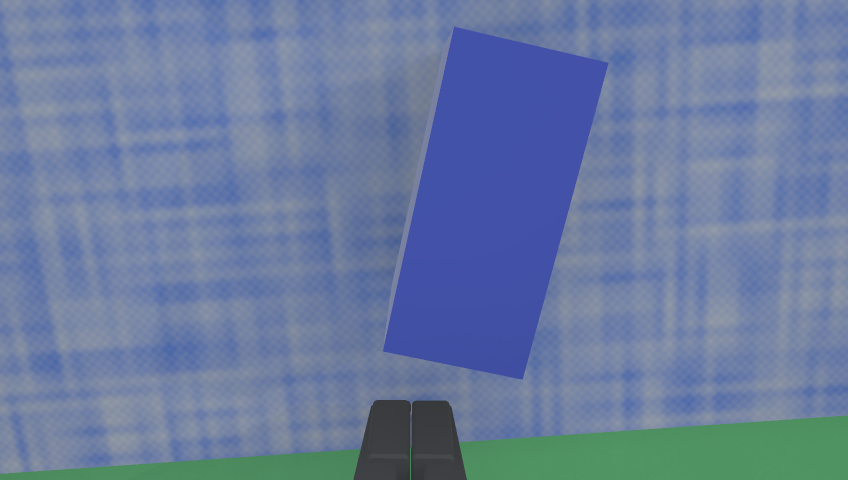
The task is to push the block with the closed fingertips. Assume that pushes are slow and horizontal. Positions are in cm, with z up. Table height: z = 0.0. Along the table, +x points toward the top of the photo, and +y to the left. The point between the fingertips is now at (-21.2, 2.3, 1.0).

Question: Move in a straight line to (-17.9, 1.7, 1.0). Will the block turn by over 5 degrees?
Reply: No.

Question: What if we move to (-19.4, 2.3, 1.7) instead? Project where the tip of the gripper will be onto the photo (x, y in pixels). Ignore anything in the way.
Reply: (410, 365)

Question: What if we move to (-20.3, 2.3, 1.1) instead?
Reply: (410, 396)

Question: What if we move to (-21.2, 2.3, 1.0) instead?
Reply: (409, 437)
